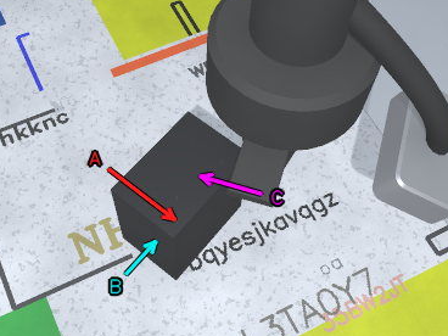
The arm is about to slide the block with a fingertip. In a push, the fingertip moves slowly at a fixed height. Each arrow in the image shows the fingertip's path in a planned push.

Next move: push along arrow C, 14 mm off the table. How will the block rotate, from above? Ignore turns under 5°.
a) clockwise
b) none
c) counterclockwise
c
